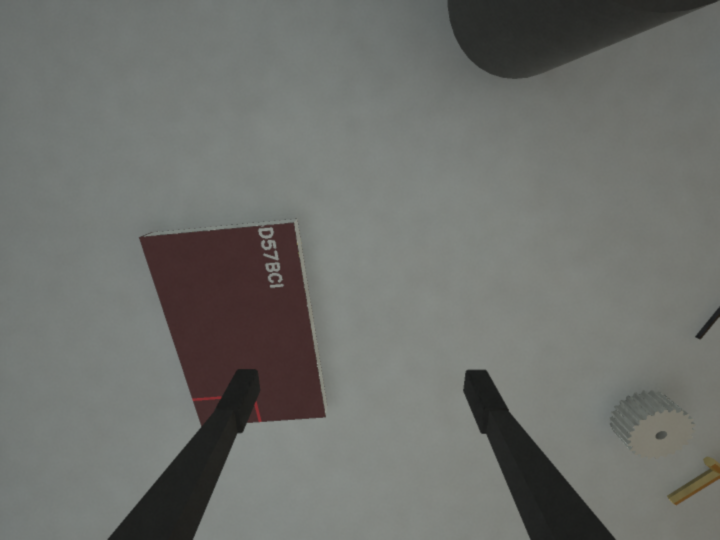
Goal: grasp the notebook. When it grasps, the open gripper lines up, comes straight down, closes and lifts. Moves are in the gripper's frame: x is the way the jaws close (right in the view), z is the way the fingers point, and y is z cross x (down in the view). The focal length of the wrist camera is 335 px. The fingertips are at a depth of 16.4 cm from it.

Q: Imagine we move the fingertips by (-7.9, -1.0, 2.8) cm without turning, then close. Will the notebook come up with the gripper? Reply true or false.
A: false
